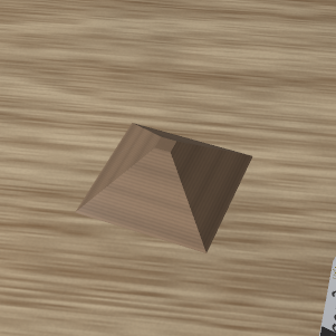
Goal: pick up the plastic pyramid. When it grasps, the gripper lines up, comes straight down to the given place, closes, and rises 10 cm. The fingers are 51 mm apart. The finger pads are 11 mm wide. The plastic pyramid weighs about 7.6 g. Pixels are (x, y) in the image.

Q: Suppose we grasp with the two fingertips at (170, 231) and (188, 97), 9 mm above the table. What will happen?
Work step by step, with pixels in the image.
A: Way in: clear.
The fingers overlap it by 6 mm from their tips.
They meet a corner or a slope.
That's too steep for friction to hold.
Answer: It slips out of the fingers as they lift.
